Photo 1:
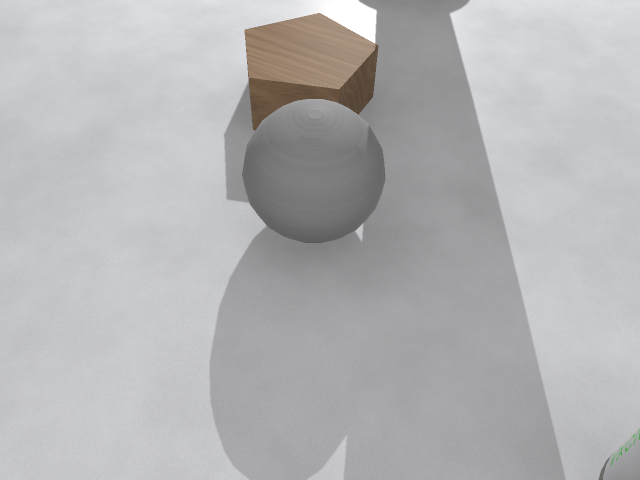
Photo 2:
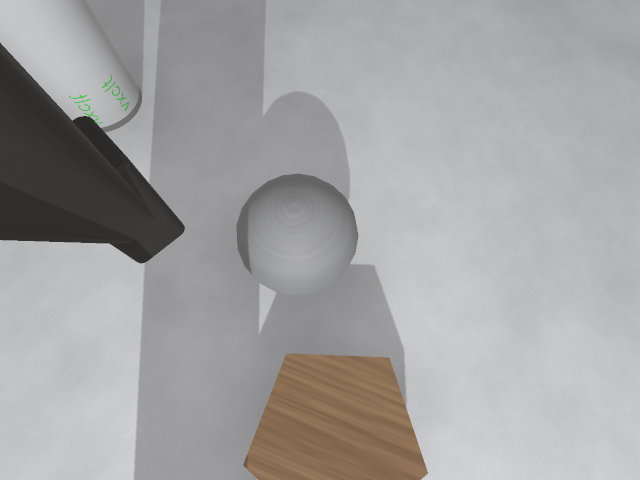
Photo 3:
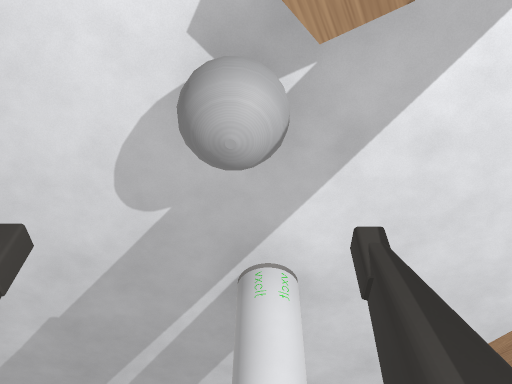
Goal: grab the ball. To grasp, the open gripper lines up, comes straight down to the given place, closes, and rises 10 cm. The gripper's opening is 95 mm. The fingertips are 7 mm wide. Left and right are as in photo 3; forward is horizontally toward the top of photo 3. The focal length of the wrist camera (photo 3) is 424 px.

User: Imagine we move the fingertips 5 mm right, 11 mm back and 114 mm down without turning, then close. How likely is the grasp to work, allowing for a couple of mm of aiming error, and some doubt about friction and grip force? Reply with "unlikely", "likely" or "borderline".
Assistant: borderline
